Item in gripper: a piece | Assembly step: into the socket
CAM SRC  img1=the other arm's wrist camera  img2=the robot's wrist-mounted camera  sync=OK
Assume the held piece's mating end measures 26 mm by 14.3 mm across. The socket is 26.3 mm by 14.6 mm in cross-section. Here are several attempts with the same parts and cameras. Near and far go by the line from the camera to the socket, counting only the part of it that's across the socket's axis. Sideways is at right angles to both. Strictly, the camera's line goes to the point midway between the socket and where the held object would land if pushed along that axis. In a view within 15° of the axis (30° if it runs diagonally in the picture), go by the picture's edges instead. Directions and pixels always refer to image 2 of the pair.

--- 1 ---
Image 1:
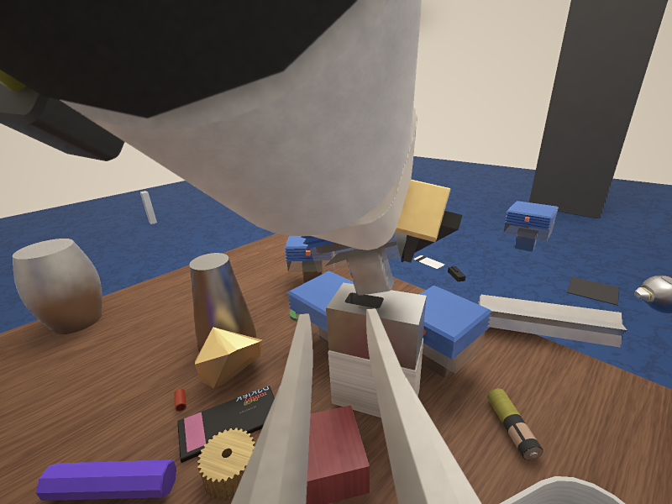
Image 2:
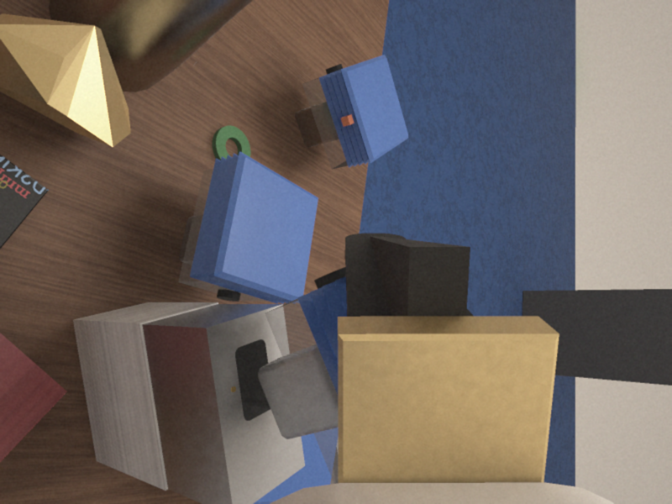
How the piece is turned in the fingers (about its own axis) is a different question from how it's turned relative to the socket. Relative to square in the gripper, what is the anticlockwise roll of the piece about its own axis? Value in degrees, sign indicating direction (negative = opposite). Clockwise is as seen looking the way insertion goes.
-3
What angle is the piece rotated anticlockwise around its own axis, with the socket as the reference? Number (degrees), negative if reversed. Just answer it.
2
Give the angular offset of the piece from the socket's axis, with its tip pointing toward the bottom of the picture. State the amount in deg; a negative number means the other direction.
19
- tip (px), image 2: (281,397)
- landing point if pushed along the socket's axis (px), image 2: (266,395)

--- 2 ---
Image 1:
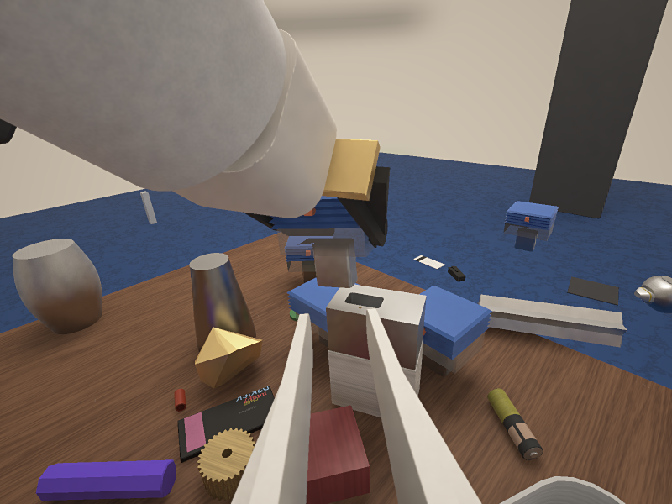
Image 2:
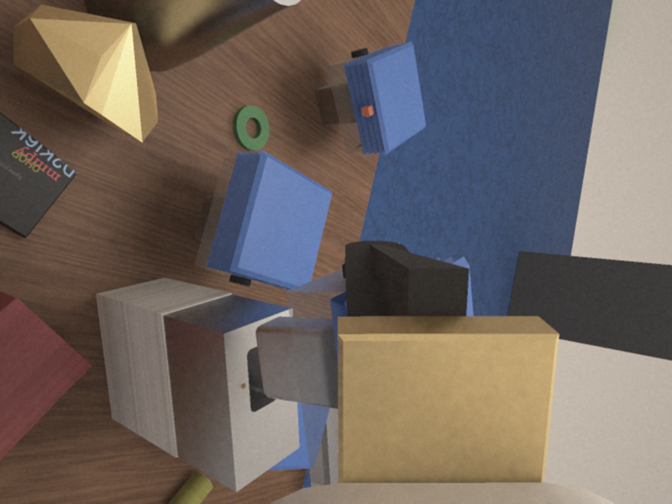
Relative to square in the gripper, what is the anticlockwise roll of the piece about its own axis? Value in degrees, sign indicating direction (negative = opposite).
-1
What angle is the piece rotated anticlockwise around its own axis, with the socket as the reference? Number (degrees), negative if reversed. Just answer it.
0
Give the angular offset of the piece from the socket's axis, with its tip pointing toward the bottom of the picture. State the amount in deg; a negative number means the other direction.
9
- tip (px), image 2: (272,356)
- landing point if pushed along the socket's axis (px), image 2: (240,345)

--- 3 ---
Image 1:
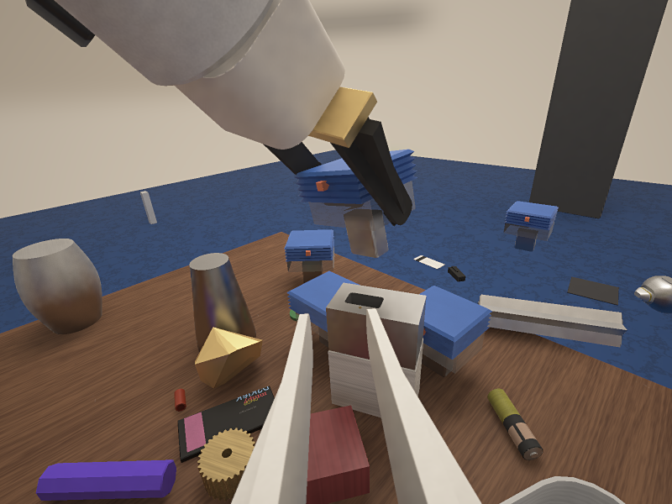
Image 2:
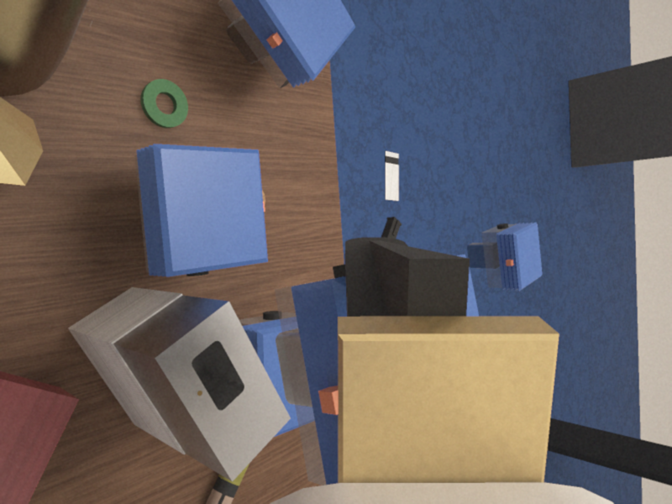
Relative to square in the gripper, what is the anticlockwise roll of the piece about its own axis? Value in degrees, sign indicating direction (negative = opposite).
-2
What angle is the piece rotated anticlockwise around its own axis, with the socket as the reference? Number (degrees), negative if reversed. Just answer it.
-25
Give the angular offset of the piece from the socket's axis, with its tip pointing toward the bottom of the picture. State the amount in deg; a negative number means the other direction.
6
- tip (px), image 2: (295,364)
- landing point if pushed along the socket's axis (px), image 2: (245,352)
